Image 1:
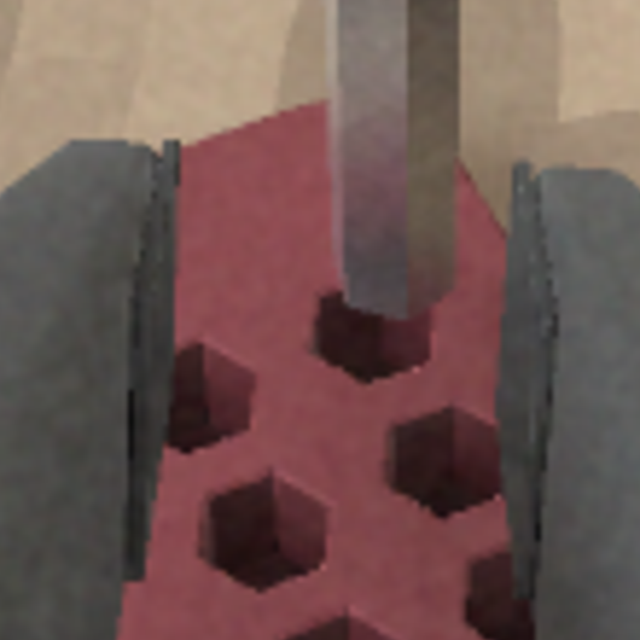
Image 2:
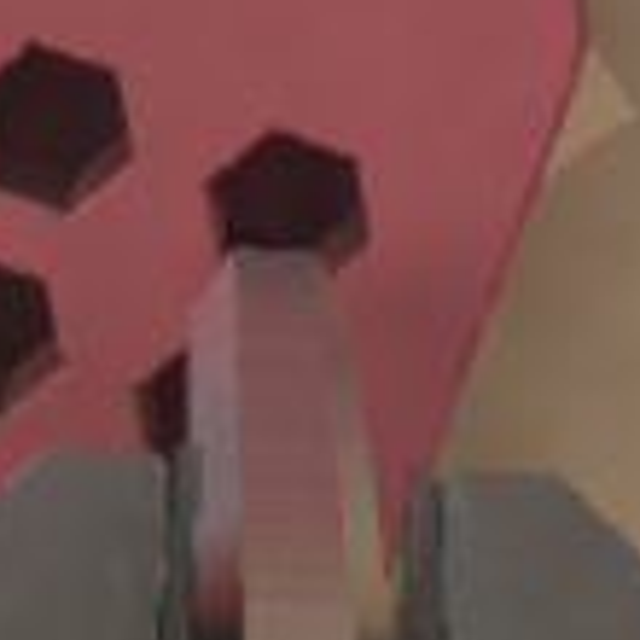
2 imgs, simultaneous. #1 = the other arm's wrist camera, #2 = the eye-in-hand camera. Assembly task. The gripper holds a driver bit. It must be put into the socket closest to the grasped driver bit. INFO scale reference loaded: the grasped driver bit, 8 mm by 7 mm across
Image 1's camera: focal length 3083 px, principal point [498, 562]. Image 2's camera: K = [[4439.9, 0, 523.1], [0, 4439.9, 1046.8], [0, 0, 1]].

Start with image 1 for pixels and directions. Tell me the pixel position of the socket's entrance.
[373, 326]

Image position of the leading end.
[394, 277]

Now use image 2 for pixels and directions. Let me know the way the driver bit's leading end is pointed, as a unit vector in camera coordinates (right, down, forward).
[-0.07, -0.39, 0.92]

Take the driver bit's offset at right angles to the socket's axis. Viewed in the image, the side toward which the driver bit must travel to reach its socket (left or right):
Right

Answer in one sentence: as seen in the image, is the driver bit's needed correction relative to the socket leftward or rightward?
Its needed correction is rightward.

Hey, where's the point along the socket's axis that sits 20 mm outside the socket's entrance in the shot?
[286, 320]

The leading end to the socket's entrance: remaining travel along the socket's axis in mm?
8.7 mm

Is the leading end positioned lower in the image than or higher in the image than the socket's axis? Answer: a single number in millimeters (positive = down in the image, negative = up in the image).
+2.9

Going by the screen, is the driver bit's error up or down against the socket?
The error is down on the screen.

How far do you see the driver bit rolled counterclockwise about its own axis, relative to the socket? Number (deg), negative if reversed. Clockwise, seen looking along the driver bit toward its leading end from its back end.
+17

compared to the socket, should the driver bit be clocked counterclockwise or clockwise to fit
clockwise

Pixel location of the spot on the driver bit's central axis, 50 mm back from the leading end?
[288, 624]

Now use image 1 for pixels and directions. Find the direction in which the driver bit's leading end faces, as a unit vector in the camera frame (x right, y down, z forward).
[-0.02, 0.56, 0.83]

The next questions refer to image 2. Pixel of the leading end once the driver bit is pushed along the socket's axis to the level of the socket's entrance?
[272, 272]

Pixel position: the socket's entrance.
[289, 216]

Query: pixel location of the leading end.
[271, 317]

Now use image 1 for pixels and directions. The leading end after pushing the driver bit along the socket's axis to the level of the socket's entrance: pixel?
[395, 359]

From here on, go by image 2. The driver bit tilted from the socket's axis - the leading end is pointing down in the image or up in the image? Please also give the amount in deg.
Down, 1°
